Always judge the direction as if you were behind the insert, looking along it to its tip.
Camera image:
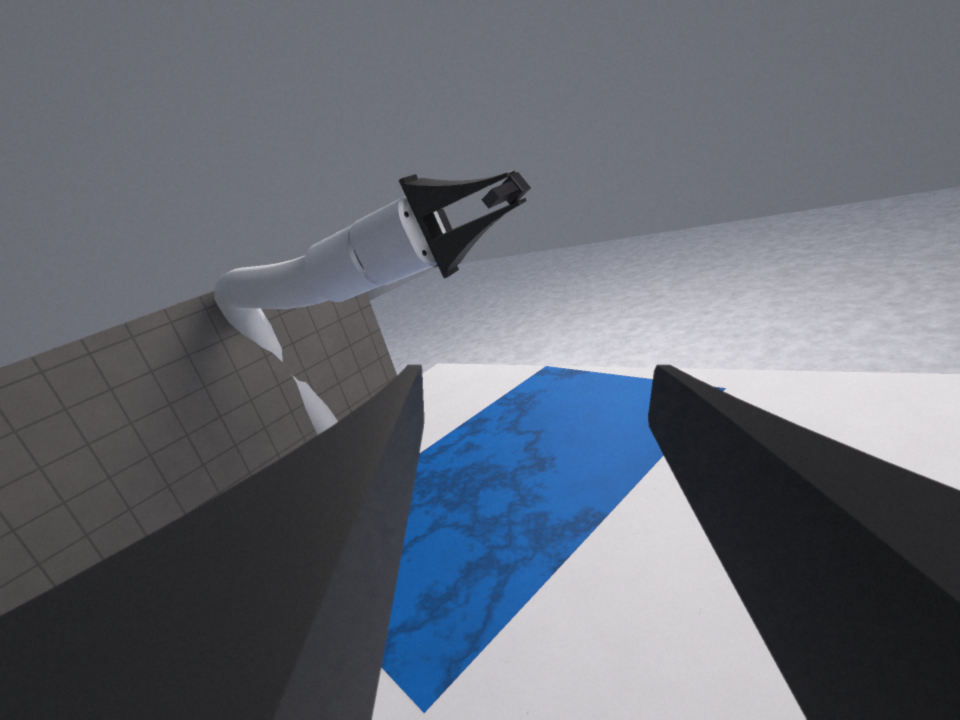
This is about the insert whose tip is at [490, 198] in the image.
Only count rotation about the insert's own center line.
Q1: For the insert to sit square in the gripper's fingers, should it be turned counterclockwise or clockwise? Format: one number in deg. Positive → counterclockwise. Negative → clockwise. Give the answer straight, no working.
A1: +19

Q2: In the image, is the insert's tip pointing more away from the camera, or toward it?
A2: Toward
